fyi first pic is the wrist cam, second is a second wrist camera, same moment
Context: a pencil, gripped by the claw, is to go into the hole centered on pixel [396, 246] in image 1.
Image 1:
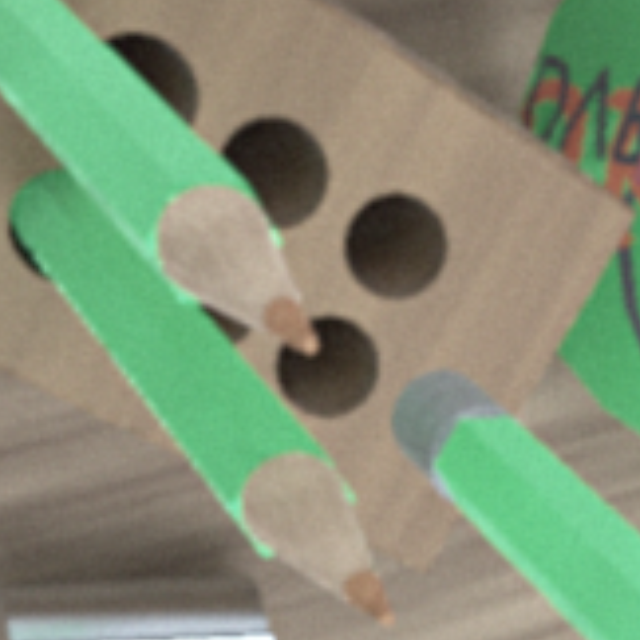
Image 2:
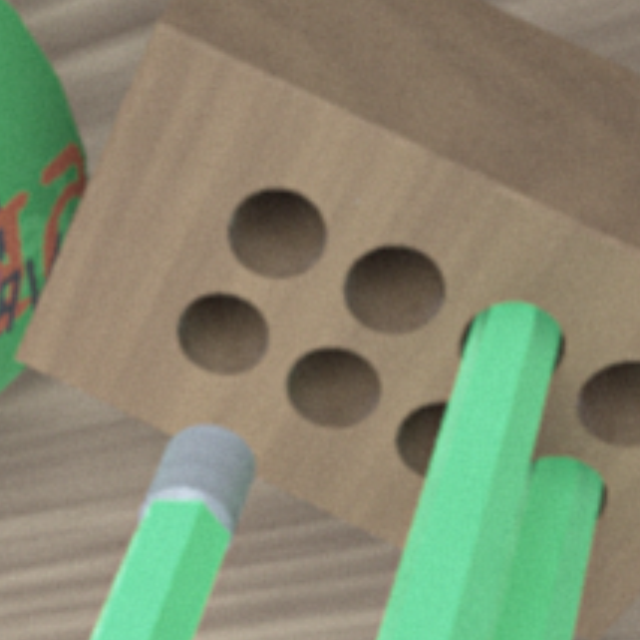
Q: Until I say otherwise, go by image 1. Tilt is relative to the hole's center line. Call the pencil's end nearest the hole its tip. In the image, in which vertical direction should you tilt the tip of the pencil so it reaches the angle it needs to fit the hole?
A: Up
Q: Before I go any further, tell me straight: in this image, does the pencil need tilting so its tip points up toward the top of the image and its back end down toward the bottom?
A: Yes
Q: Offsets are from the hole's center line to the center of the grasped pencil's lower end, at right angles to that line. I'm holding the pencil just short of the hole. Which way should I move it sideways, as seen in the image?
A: Right.
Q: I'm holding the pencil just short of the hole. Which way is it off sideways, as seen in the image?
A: Left.
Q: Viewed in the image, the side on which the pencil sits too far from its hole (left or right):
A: Left
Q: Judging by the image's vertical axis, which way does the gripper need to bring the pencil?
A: Up
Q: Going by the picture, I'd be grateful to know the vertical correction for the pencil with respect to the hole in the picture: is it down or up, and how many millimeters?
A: Up, 4 mm
